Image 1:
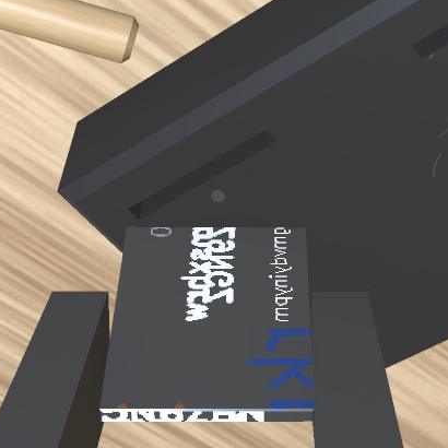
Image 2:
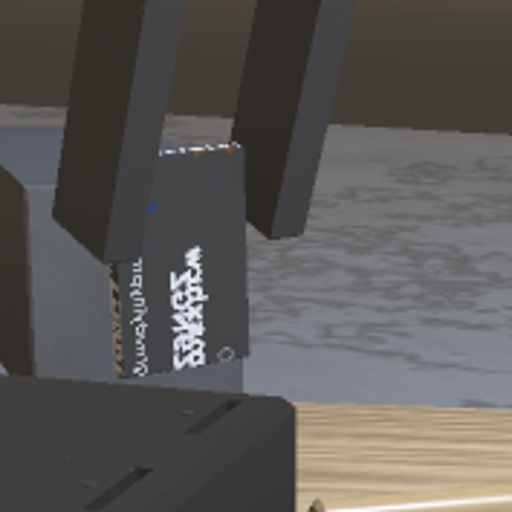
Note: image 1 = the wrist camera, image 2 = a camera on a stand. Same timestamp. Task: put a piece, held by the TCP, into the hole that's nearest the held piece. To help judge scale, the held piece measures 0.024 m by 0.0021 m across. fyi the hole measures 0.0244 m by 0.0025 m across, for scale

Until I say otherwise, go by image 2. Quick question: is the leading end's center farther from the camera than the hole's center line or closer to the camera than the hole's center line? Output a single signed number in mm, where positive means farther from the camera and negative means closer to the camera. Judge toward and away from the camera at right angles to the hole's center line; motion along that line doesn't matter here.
1.5
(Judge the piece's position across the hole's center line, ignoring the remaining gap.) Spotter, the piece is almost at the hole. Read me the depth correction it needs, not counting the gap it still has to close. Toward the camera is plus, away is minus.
+1.5 mm
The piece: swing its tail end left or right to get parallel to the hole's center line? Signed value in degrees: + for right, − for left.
1
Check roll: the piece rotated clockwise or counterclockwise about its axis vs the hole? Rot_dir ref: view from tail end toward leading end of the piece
clockwise
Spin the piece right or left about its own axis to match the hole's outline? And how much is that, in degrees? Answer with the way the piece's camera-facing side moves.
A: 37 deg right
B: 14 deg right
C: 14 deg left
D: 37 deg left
A
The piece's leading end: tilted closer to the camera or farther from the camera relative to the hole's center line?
farther
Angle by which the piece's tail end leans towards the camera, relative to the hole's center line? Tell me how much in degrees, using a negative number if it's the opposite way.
2
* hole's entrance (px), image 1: (200,176)
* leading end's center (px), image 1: (216,232)
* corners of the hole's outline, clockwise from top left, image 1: (127,209), (266,129), (277,141), (138,220)
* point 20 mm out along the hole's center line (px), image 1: (187,275)
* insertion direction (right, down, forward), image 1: [0.02, -0.59, 0.81]
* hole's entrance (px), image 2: (213,416)
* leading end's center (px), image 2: (183,366)
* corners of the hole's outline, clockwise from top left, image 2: (183,433), (227,400), (242,401), (199,434)
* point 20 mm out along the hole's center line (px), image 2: (211,285)
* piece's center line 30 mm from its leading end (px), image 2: (175,165)
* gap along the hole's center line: 7.3 mm
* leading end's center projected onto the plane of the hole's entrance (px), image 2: (184,414)
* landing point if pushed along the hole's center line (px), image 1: (220,198)
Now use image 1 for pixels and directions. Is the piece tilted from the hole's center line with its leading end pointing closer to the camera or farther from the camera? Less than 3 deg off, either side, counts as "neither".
neither
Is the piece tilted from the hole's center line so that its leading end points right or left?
left
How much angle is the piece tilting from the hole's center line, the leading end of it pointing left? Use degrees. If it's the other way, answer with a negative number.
2
